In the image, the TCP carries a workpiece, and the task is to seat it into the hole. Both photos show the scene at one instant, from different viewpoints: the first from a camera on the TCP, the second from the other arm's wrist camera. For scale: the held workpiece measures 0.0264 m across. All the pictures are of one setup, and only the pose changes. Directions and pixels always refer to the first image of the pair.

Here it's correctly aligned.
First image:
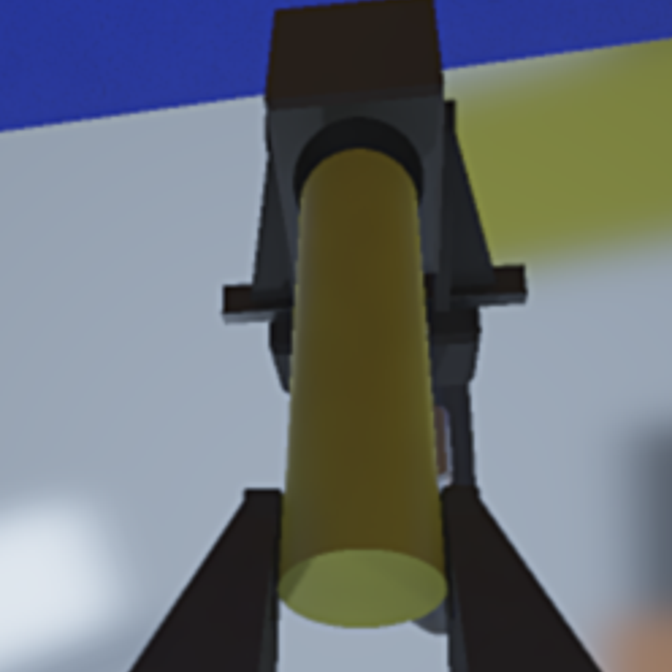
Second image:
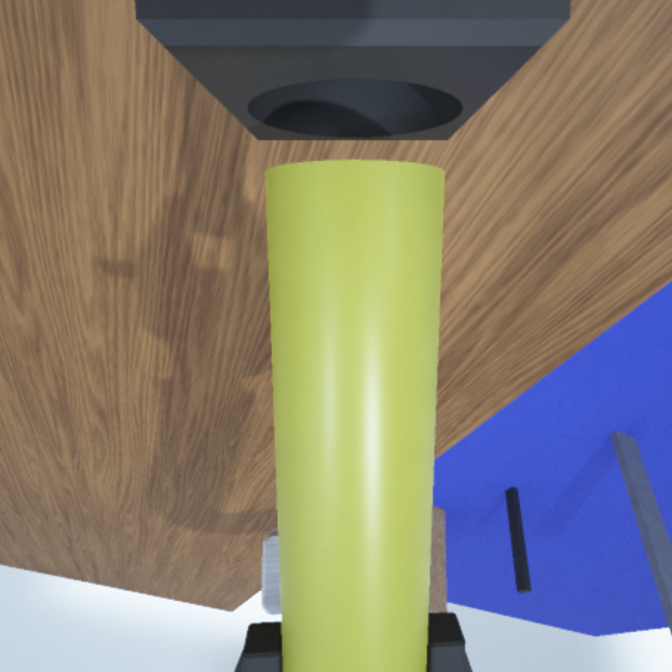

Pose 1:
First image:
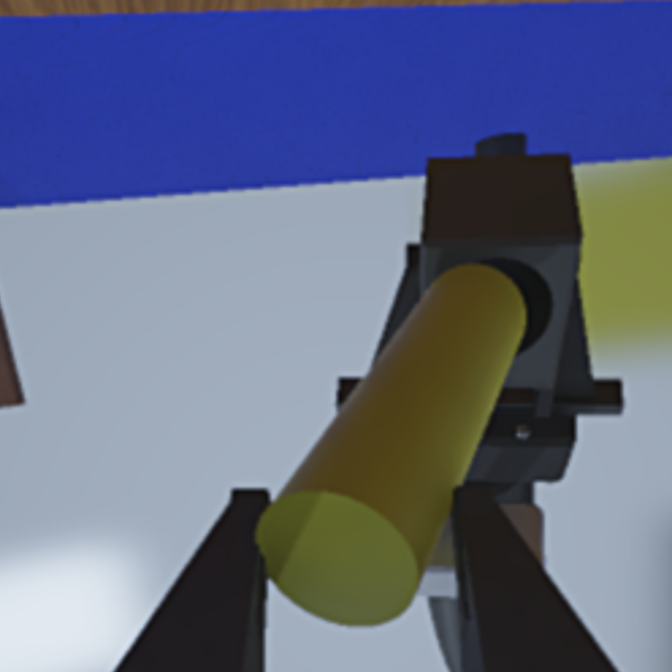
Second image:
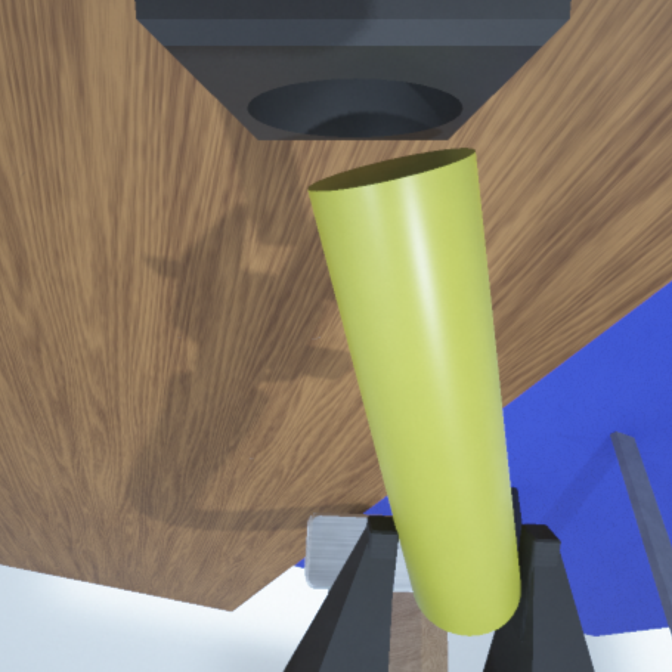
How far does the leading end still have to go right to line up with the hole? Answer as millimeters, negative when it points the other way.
+5.1
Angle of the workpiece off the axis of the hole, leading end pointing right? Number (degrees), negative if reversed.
+12
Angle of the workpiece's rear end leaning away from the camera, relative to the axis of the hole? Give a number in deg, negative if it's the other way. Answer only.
-15
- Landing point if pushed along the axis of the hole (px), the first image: (472, 302)
